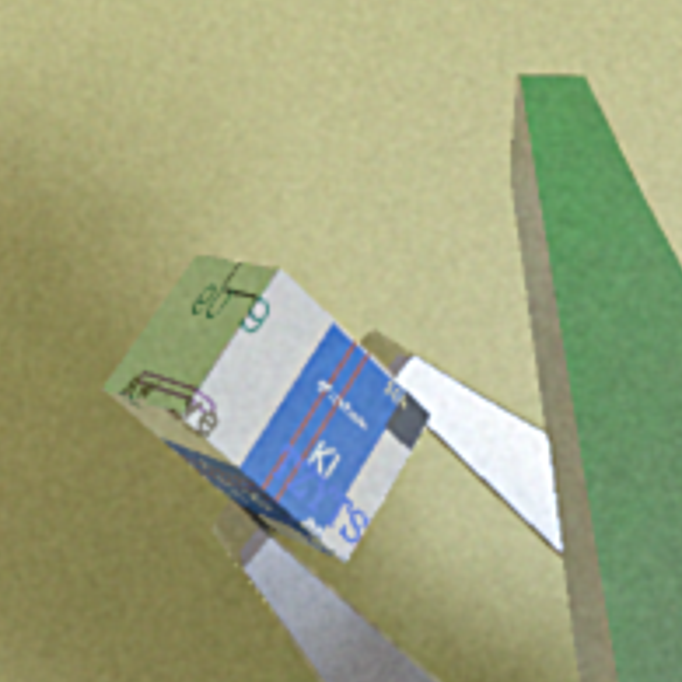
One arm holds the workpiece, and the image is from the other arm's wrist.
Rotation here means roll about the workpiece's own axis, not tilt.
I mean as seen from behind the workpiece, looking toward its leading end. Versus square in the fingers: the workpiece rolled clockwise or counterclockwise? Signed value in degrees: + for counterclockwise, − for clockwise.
-13

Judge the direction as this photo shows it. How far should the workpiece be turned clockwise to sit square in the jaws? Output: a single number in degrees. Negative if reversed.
13

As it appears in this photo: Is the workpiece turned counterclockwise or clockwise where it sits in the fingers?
counterclockwise

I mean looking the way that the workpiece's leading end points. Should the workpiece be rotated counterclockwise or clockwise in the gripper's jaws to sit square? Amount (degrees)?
13° counterclockwise
